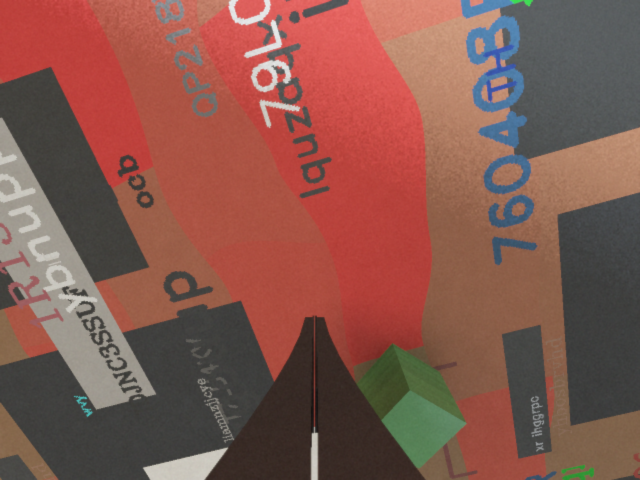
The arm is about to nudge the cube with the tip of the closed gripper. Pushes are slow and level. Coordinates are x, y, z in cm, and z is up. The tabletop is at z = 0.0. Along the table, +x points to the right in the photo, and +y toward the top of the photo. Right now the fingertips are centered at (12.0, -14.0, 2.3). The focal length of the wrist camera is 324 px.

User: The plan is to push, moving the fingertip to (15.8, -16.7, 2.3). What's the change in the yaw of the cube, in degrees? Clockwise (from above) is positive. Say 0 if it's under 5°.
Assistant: 18

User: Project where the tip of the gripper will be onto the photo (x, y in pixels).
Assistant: (407, 388)

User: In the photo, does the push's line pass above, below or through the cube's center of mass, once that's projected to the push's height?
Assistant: Above it
